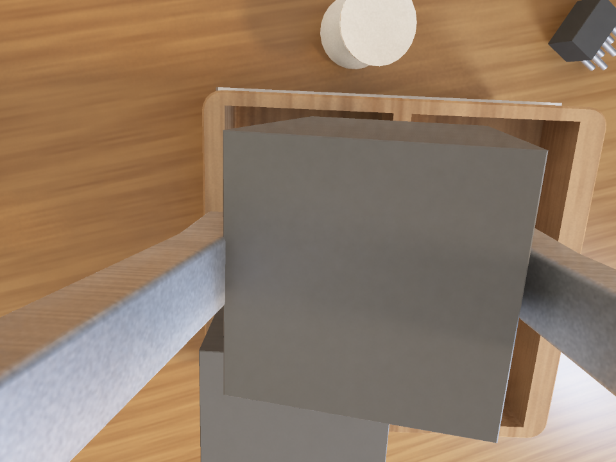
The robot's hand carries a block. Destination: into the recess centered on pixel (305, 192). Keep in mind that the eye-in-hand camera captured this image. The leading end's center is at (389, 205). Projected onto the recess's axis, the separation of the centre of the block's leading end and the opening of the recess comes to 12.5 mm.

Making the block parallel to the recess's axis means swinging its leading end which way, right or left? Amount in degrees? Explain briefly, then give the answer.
Leading end at (389, 205)
50 mm back along its center line: (376, 247)
If it were straight, that would be at (420, 249)
The difference has a component of 43.5 px left
At about 4.15 px/mm, that's 43.5 / 4.15 = 10.5 mm
Its tail end leans asin(10.5 / 50) = 12° that way, so its leading end points right
Answer: left, 12°

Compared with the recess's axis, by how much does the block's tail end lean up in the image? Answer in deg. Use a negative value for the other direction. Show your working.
Leading end at (389, 205)
50 mm back along its center line: (376, 247)
If it were straight, that would be at (420, 249)
The difference has a component of 0.9 px up in the image
At about 3.96 px/mm, that's 0.9 / 3.96 = 0.2 mm
Its tail end leans asin(0.2 / 50) = 0° that way
Answer: 0

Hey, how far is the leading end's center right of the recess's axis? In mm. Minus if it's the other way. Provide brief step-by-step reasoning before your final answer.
Leading end at (389, 205), recess at (305, 192)
Gap along the axis ≈ 12.5 mm
Pushed straight in, it lands at (383, 197)
Its miss has a component of 78.4 px right
Scale that way ≈ 2.76 px/mm
Offset = 78.4 / 2.76 = 28.4 mm
Answer: +28.4

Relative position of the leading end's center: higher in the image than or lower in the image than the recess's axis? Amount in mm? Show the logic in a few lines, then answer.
Leading end at (389, 205), recess at (305, 192)
Gap along the axis ≈ 12.5 mm
Pushed straight in, it lands at (383, 197)
Its miss has a component of 5.2 px down in the image
Scale that way ≈ 2.71 px/mm
Offset = 5.2 / 2.71 = 1.9 mm
Answer: lower, 1.9 mm

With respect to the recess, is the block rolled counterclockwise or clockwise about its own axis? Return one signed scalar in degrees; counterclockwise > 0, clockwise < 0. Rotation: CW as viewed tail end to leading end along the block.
0
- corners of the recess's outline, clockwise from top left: (224, 105), (393, 113), (379, 272), (224, 265)
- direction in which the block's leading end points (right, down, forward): [0.22, -0.25, 0.94]
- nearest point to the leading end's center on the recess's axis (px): (305, 199)
